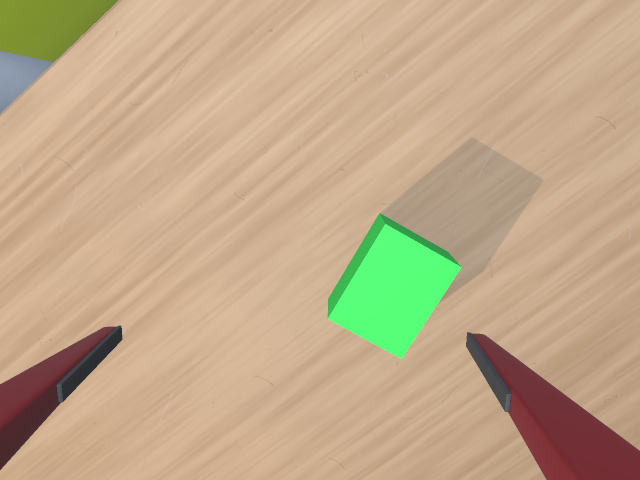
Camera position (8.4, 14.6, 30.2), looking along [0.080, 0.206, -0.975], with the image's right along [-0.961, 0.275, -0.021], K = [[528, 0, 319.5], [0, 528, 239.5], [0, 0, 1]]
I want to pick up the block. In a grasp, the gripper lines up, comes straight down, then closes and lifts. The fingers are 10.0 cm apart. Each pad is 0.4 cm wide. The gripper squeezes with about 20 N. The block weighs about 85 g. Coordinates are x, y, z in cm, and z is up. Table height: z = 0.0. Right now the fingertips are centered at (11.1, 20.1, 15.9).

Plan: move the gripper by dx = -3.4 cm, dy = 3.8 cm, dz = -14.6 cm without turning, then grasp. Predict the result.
It's held firmly, and lifts cleanly.

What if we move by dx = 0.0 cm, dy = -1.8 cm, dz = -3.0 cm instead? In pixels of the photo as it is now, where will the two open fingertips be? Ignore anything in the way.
(138, 250) and (432, 255)

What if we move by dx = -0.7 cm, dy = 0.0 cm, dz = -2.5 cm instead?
(171, 297) and (468, 303)

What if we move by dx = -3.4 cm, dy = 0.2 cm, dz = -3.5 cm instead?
(252, 273) and (538, 278)

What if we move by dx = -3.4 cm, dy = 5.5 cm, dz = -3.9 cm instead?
(295, 399) and (559, 405)

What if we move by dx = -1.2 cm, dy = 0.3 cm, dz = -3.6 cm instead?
(194, 292) and (474, 297)

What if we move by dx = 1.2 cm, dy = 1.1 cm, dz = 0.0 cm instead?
(96, 375) and (432, 382)

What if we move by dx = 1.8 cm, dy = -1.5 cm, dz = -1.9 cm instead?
(75, 282) and (385, 287)

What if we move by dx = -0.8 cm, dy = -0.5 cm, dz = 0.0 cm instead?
(143, 310) and (491, 316)
